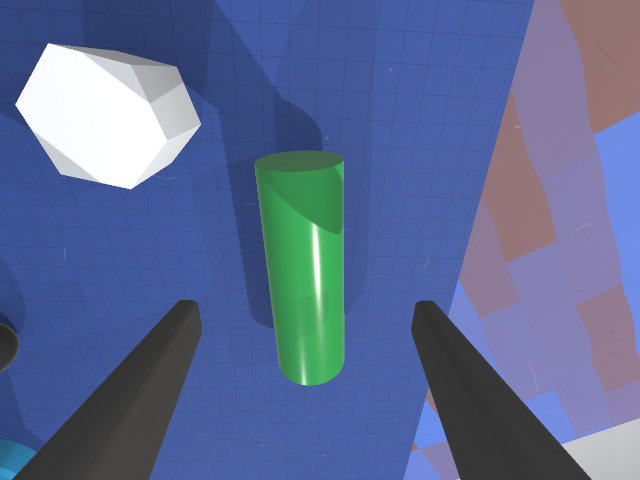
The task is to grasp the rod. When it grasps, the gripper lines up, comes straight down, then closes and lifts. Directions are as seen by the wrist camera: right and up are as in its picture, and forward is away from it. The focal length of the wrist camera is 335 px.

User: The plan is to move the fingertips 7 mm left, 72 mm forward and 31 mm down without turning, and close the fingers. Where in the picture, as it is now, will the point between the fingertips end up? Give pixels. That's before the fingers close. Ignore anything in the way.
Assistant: (300, 340)

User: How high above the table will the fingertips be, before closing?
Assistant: 15 mm

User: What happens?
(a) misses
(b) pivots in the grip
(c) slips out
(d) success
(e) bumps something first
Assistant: d

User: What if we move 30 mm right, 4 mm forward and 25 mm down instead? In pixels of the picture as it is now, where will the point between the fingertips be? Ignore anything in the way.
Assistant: (385, 379)

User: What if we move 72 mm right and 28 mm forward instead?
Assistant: (465, 302)

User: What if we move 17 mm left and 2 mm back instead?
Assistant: (261, 317)

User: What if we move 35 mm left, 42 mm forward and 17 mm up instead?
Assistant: (240, 263)
